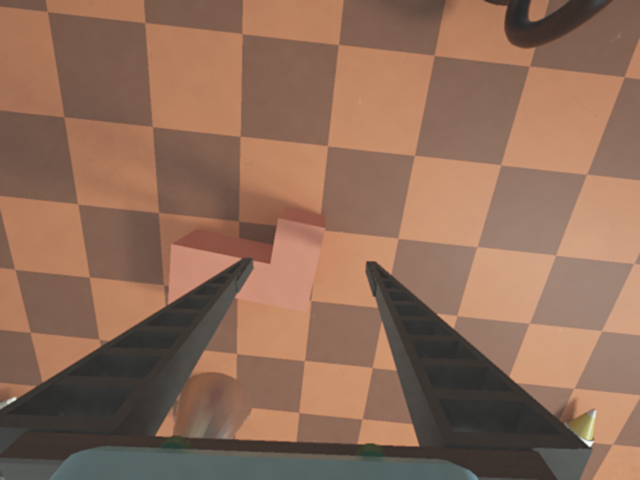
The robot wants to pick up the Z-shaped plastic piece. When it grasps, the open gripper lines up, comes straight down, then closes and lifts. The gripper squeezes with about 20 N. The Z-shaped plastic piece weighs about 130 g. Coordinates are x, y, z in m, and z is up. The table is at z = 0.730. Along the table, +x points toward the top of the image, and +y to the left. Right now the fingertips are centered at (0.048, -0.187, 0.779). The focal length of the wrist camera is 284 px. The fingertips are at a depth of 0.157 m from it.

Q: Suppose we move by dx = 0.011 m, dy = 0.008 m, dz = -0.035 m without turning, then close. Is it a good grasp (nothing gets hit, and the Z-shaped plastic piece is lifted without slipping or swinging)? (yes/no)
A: yes

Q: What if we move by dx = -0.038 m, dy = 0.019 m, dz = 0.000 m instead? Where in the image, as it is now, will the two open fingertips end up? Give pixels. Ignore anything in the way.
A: (226, 321) and (329, 324)
